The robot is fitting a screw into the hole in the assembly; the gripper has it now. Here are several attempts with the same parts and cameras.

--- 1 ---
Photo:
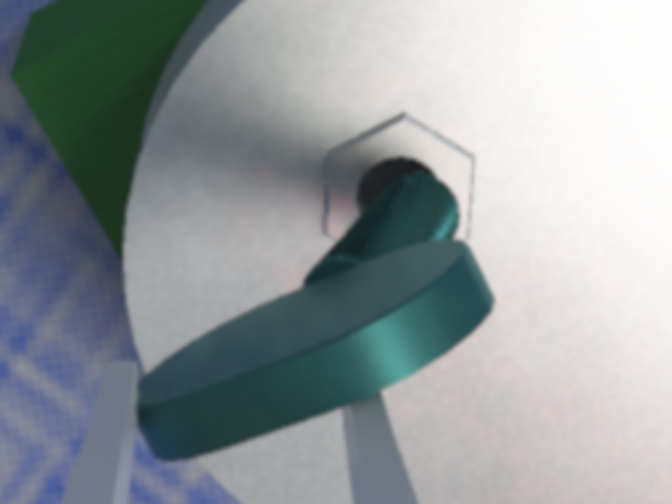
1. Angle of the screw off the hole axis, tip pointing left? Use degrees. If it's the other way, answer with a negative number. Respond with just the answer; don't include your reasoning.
-20
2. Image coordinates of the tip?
(421,210)
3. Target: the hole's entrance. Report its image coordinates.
(399,197)

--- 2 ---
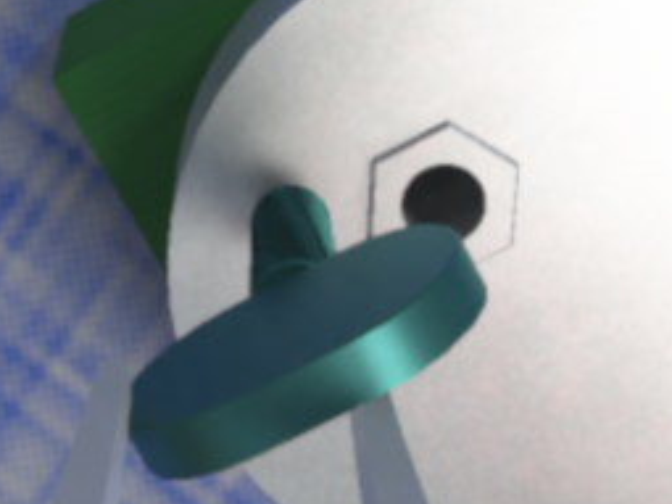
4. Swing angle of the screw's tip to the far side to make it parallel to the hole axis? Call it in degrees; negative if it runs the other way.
-3
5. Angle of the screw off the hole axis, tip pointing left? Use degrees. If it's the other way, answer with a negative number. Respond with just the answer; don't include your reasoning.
0
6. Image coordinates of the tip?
(290,221)
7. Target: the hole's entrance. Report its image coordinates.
(443,204)

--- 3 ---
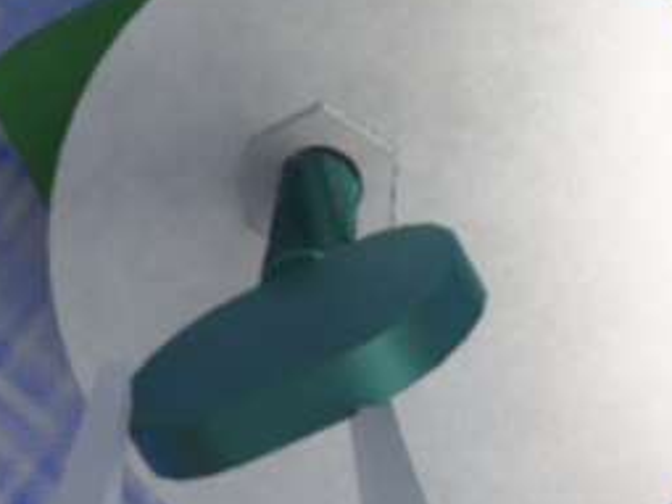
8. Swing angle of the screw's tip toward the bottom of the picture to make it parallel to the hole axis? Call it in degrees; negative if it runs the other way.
9
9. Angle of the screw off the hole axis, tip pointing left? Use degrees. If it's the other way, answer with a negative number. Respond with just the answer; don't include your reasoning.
2
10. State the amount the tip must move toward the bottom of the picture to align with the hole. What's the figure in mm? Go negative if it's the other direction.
-0.1
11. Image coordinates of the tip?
(318,190)
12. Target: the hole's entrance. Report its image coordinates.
(319,187)

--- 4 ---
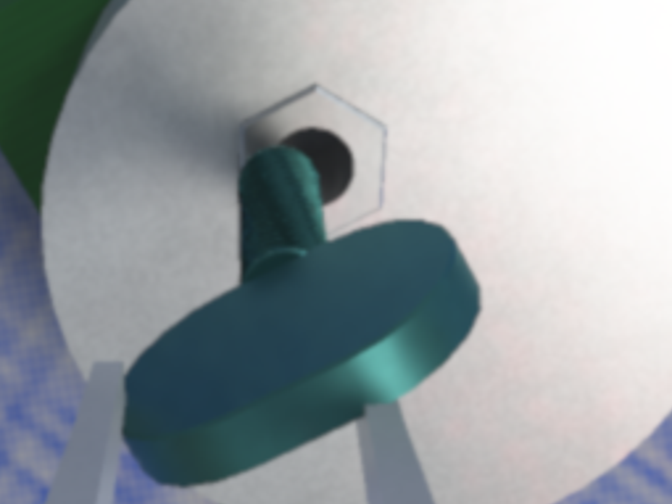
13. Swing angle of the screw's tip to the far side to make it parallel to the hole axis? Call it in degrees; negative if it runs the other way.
3
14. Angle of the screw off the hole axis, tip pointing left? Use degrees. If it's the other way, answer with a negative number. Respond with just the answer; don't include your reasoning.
0
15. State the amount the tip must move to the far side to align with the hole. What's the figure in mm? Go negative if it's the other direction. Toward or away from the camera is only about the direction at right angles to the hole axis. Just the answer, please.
0.5
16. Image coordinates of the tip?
(277,182)
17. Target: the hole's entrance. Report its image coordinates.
(312,167)

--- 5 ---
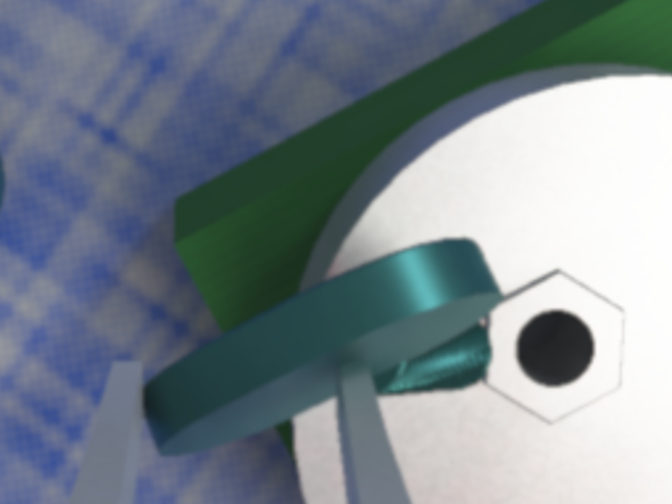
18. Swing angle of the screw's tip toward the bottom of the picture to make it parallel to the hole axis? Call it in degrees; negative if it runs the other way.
-12
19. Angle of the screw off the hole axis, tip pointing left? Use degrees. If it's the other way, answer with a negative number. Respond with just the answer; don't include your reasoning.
-25
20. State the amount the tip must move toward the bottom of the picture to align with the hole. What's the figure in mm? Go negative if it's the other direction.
2.9
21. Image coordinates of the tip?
(454,350)
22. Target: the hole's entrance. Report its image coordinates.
(555,348)
